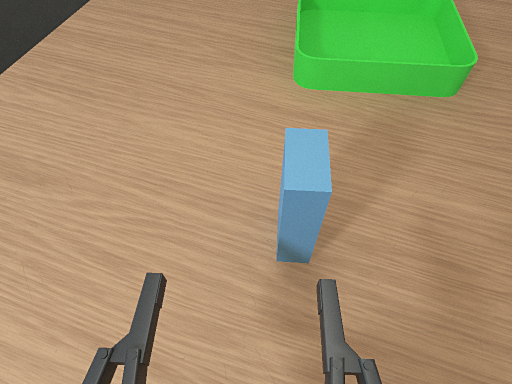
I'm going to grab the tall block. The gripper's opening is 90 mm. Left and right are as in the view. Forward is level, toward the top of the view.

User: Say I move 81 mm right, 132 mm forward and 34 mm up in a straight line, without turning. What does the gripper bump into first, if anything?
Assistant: Nothing
